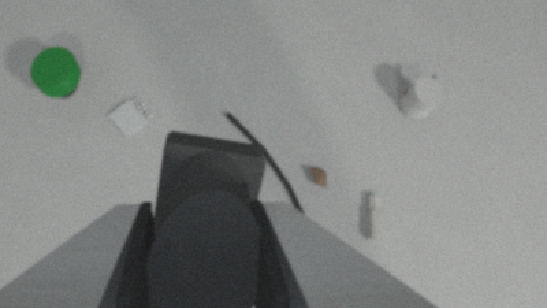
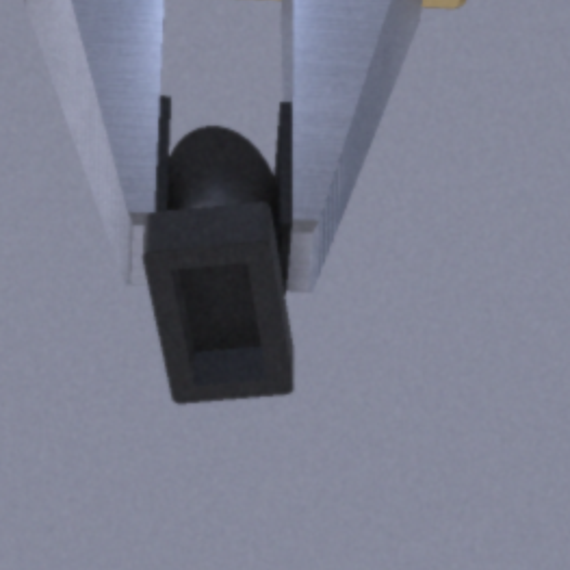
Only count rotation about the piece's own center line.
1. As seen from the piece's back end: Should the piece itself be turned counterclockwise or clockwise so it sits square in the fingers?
Counterclockwise
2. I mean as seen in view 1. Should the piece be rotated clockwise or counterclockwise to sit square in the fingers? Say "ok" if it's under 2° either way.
Counterclockwise
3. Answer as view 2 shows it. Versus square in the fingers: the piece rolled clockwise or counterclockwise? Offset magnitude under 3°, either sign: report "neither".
Counterclockwise
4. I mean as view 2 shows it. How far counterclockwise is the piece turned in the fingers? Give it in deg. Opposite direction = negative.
11
